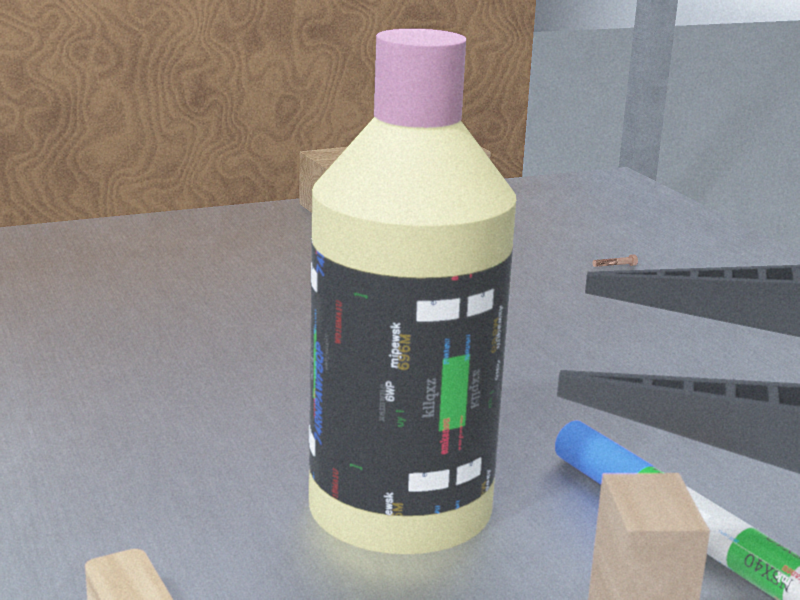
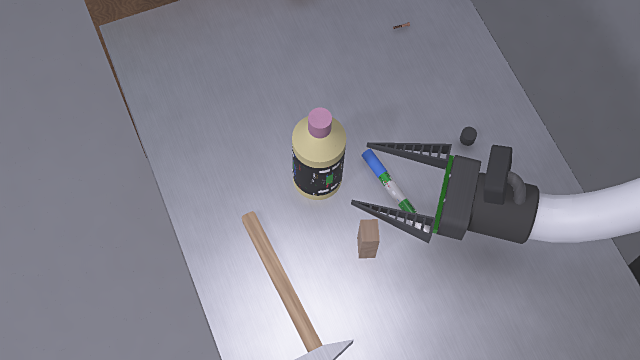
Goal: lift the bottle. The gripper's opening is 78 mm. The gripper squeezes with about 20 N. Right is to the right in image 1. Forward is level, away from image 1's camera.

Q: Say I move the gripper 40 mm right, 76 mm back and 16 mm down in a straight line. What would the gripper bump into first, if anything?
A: Nothing
